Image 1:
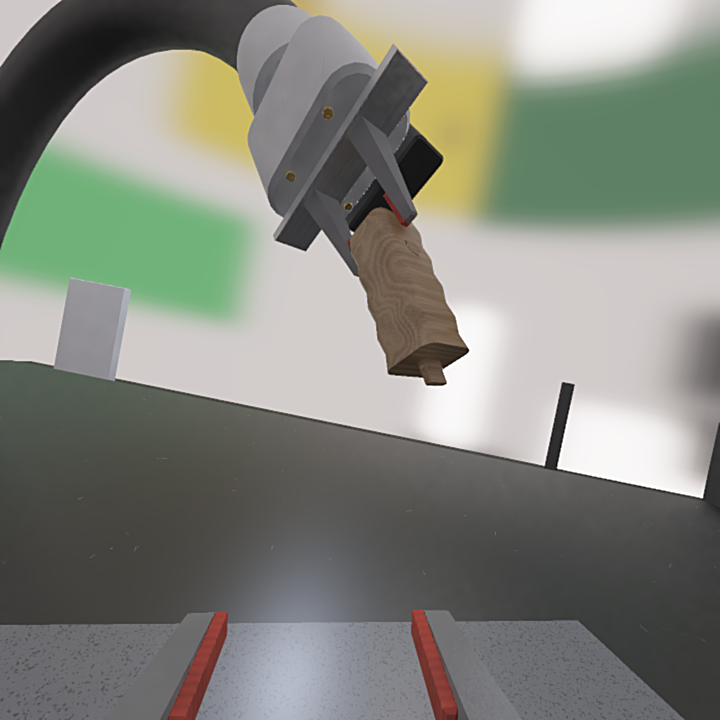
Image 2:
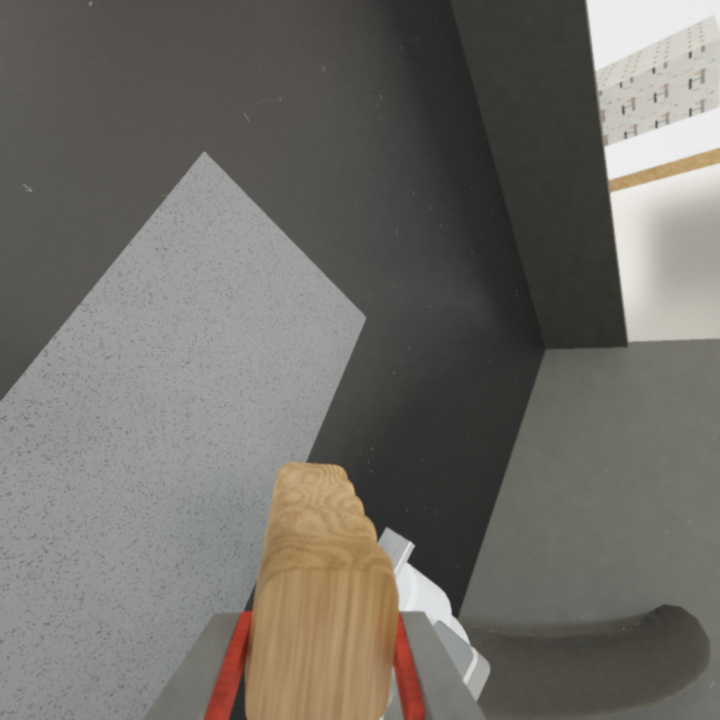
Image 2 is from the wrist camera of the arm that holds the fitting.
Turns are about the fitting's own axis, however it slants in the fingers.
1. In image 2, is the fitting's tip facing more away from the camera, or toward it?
Away
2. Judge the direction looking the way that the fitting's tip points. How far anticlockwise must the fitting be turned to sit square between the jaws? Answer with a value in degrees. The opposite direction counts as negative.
+4.5
